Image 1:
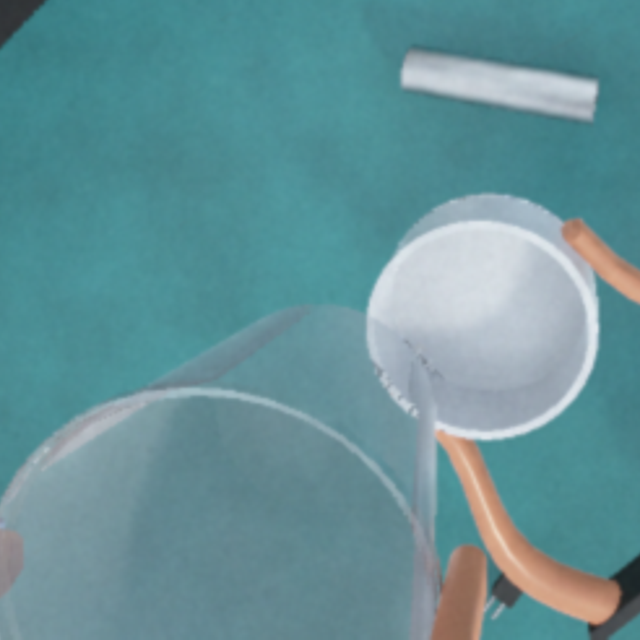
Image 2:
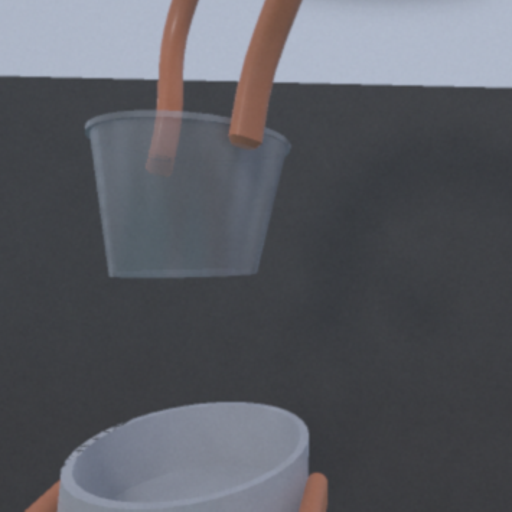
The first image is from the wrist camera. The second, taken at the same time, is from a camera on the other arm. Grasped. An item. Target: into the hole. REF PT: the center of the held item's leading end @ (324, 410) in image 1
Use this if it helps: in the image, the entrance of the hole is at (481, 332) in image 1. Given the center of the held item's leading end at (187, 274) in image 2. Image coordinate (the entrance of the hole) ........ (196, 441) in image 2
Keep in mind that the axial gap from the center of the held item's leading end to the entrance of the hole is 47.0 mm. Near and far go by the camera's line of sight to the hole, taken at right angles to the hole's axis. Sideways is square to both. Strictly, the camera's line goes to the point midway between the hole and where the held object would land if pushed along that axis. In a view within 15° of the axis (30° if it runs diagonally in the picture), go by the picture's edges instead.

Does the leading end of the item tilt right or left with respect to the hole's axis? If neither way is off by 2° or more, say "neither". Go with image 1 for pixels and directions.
neither
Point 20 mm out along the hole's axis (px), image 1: (472, 371)
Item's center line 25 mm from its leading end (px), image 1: (278, 489)
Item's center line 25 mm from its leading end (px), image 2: (191, 206)
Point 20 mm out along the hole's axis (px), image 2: (200, 370)
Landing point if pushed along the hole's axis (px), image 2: (178, 410)
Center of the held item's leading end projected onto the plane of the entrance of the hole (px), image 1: (379, 309)
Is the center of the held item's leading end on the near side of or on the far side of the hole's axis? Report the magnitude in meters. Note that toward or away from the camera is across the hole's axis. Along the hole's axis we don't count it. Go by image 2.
0.029 m to the far side
